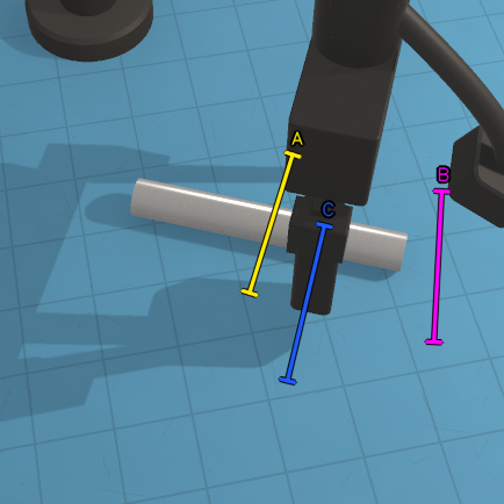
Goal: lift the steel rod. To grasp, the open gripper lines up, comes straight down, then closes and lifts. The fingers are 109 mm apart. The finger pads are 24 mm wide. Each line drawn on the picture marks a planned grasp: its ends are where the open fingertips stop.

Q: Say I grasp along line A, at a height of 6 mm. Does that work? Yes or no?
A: No
